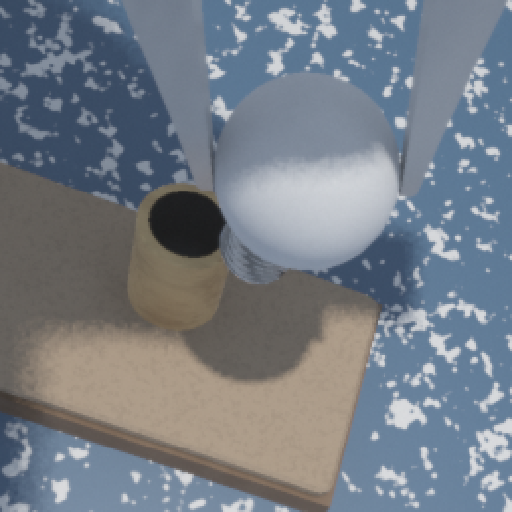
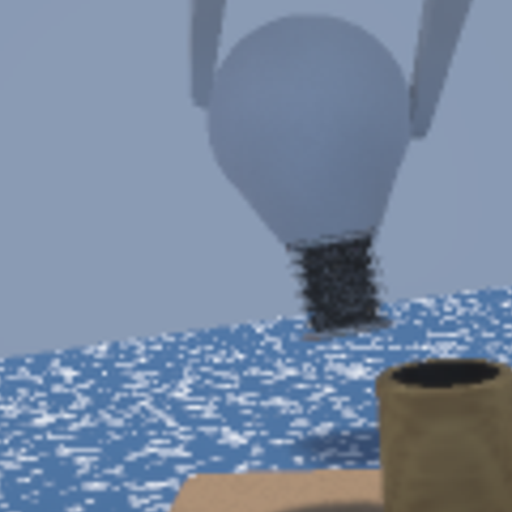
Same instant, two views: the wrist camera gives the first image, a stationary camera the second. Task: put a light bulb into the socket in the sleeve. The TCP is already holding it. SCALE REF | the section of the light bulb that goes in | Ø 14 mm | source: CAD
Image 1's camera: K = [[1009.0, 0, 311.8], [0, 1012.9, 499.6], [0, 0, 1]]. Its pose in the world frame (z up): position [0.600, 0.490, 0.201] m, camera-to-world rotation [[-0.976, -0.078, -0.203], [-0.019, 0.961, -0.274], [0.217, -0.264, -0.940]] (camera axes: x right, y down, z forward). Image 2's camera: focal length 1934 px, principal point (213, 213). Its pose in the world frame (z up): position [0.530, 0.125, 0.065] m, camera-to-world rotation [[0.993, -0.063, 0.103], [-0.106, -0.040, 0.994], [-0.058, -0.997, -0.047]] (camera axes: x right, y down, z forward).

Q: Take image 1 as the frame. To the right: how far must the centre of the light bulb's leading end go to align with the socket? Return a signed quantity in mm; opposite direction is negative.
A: -13.1
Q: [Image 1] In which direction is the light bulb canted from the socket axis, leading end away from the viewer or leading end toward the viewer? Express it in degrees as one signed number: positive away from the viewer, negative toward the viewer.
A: 11
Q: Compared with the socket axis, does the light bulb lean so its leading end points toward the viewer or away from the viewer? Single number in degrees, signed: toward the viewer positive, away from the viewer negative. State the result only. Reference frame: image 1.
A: -11
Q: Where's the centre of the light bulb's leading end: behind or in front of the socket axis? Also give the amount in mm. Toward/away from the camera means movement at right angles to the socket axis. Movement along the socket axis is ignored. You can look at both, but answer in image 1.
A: 5.1 mm in front
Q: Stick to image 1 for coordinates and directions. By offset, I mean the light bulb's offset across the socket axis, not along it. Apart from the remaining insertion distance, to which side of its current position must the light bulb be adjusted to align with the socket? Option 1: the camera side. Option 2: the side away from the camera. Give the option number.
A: 2
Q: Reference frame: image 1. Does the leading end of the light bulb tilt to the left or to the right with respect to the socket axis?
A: Left
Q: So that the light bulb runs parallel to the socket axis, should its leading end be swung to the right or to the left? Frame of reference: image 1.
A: Right
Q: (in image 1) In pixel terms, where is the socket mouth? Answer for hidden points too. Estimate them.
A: (188, 223)
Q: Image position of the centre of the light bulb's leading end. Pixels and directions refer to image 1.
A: (255, 249)
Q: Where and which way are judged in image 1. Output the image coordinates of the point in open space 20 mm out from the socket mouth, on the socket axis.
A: (204, 153)
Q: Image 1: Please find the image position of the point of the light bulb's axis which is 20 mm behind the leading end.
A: (286, 204)
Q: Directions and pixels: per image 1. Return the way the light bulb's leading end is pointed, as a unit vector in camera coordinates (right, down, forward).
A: [-0.32, 0.15, 0.94]
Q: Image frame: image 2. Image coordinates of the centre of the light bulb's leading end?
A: (348, 334)
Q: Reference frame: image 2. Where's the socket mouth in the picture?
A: (445, 373)
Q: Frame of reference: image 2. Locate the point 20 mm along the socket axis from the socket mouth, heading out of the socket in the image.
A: (437, 231)
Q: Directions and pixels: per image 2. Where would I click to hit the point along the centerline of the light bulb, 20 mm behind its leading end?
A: (323, 195)
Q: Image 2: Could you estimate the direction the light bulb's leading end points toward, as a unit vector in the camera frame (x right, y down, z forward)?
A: [0.18, 0.98, -0.05]
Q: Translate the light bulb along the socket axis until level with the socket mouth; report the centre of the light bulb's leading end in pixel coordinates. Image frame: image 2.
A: (351, 370)
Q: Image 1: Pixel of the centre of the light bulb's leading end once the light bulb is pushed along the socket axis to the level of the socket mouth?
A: (249, 265)
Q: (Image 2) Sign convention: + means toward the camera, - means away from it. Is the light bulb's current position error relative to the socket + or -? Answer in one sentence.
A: The error is -.
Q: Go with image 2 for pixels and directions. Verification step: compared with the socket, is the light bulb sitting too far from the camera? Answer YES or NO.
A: YES
